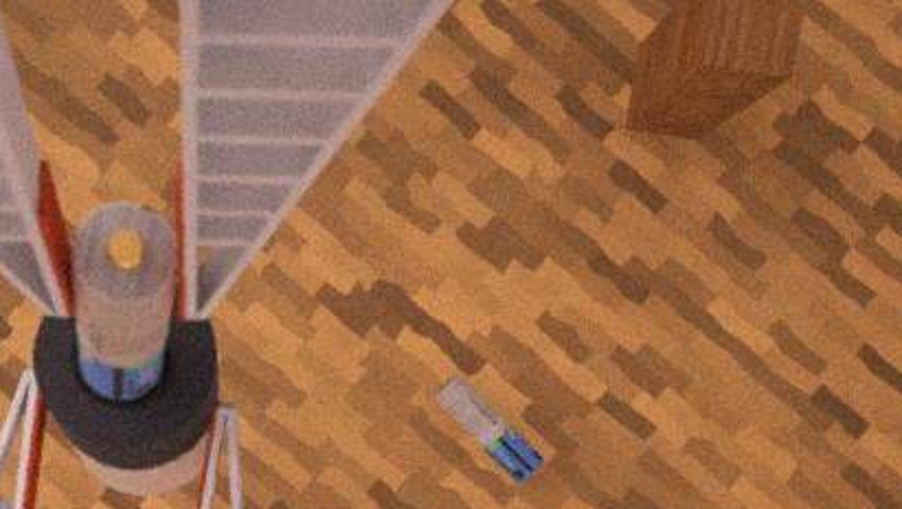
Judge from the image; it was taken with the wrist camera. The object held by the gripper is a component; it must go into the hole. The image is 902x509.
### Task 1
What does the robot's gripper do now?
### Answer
Swing the component's tail end 6.0 degrees left and 2.1 degrees farther from the camera, pivoting on its tip. Shift the component 1 mm right and 2 mm farther from the camera. Then guide it straight in.
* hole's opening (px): (124, 356)
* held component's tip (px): (121, 360)
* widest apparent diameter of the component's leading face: 82 px
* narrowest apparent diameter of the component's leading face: 79 px
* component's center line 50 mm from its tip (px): (125, 251)
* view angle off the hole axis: 17.7 degrees
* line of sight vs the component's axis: 16.5 degrees
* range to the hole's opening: 20.7 cm
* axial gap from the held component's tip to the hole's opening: 3 mm
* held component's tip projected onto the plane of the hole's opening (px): (122, 366)
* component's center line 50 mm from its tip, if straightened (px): (83, 250)
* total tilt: 6.4 degrees
